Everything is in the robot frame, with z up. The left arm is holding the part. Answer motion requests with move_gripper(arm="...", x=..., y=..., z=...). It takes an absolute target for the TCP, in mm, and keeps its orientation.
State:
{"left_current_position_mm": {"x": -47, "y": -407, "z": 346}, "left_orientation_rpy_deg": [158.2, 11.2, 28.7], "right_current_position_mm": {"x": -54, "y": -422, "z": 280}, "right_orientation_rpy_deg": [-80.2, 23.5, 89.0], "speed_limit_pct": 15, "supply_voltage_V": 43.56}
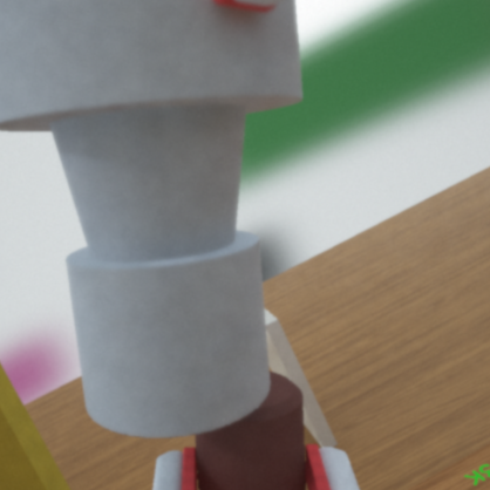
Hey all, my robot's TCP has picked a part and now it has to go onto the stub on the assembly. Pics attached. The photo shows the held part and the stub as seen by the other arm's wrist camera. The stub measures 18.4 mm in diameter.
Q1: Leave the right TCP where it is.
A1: move_gripper(arm="right", x=-54, y=-422, z=280)
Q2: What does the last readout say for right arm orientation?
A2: [-80.2, 23.5, 89.0]
